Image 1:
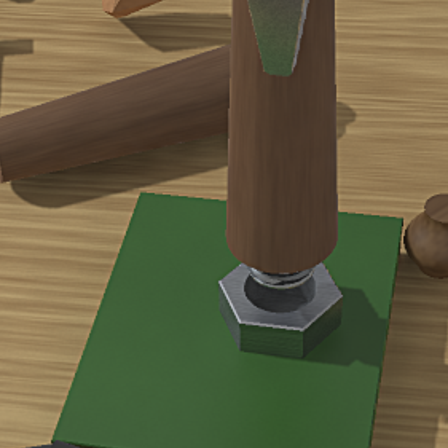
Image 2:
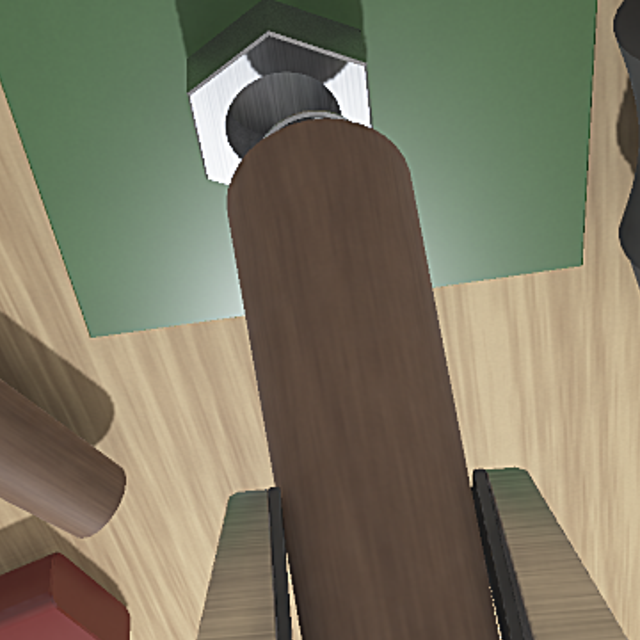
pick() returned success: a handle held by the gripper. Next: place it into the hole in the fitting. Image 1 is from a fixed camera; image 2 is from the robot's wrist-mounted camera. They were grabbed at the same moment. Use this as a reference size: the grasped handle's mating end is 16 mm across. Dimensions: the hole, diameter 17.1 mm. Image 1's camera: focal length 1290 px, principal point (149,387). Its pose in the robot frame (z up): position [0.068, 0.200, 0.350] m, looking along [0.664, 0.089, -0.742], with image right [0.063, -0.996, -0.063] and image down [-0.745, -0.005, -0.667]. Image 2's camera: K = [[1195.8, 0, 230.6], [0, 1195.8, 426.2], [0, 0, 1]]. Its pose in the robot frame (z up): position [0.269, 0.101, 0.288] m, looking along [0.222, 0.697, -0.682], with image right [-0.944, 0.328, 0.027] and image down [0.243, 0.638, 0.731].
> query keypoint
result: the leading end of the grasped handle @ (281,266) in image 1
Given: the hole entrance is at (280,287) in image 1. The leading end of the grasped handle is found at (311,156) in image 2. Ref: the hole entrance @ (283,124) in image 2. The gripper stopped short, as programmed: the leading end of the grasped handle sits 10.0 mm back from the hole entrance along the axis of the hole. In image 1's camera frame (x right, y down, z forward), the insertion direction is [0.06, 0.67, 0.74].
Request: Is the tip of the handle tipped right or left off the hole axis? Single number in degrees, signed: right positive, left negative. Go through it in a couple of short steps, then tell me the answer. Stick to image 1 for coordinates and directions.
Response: Tip at (281,266)
50 mm back along its center line: (282,87)
If it were straight, that would be at (284,82)
The difference has a component of 2.0 px left
At about 5.03 px/mm, that's 2.0 / 5.03 = 0.4 mm
Its back end leans asin(0.4 / 50) = 0° that way
Answer: 0
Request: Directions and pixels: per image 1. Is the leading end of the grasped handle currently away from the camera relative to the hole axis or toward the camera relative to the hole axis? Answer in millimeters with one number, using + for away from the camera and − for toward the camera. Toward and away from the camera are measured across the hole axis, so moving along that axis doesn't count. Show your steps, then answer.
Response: Image 1: tip at (281,266), hole at (280,287)
Image 2: tip at (311,156), hole at (283,124)
Let g be the gap along the axis, d the offset away from image 1's camera, and s the offset to the right in image 1
s ≈ 0.2 mm
In image 1 it looks 4.8 mm out along the axis: 0.72 g + 0.69 d = 4.8
In image 2 it looks 3.4 mm across the axis (right is positive): -0.98 d - 0.2 s = 3.4
Solving: g = 10.0 mm, d = -3.5 mm
Answer: -3.5
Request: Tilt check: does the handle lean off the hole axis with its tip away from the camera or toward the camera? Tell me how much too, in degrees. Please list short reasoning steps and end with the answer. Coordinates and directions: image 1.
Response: If it were straight, the handle would be seen about 47° from end-on
It's seen about 45° from end-on
Its back end leans 47 - 45 = 2° toward the camera, so its tip points away from the camera
Answer: 2° away
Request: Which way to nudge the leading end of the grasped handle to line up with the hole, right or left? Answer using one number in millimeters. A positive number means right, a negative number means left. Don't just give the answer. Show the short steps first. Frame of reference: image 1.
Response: Tip at (281,266), hole at (280,287)
Gap along the axis ≈ 10.0 mm
Pushed straight in, it lands at (281,297)
Its miss has a component of 1.0 px right
Scale that way ≈ 4.27 px/mm
Offset = 1.0 / 4.27 = 0.2 mm
Answer: -0.2
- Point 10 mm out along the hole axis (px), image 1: (280,256)
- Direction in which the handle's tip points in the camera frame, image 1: [0.07, 0.64, 0.76]
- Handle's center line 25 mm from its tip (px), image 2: (332,271)
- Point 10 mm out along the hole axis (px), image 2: (287,164)
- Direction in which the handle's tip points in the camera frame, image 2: [-0.06, -0.73, 0.68]
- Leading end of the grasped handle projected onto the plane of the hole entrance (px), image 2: (306,116)
